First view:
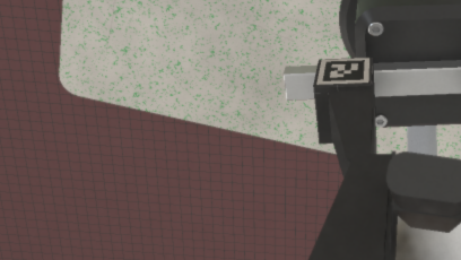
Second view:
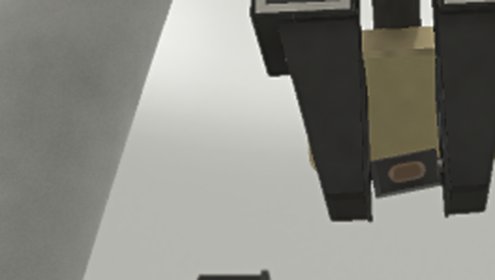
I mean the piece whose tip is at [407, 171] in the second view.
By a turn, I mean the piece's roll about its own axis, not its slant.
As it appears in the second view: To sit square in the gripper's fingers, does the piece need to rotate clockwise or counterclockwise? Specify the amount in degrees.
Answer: Clockwise, 7.9°
